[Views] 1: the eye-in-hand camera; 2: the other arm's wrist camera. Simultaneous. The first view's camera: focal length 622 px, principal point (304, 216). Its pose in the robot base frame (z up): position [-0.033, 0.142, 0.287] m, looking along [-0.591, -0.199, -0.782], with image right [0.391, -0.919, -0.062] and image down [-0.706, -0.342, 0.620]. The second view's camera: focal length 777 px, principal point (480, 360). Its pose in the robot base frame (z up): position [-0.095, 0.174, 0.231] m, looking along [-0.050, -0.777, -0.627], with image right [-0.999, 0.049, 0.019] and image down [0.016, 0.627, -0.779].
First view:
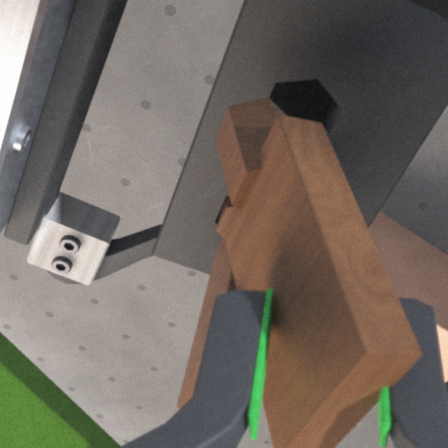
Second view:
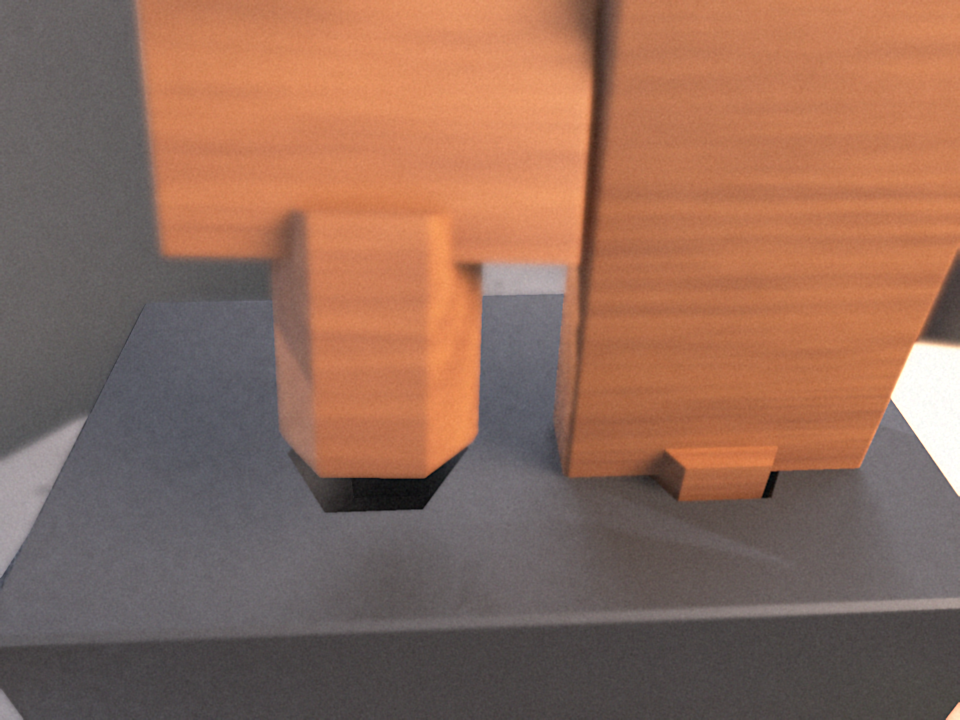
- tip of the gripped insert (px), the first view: (252, 127)
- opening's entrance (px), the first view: (301, 113)
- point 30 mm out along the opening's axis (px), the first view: (289, 209)
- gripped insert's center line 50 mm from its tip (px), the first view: (333, 380)
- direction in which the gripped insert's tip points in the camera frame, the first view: [-0.25, -0.72, 0.64]
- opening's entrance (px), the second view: (378, 450)
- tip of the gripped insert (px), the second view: (379, 440)
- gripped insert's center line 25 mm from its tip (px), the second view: (375, 65)
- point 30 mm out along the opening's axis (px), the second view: (342, 111)
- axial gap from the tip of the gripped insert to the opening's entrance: 9 mm
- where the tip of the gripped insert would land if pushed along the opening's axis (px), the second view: (388, 524)
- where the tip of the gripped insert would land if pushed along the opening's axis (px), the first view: (258, 102)
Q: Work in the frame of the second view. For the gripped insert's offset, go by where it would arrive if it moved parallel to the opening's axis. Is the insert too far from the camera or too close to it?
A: Too close to the camera, by 8 mm.
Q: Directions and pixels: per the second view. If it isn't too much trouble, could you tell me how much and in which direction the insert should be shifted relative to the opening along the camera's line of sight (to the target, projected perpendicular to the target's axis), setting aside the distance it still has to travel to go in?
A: 8 mm away from the camera
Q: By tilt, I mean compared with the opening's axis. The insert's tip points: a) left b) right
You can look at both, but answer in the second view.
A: a
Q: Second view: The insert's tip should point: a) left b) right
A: b
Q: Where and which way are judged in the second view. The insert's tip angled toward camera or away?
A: toward
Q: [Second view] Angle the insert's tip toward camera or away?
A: away
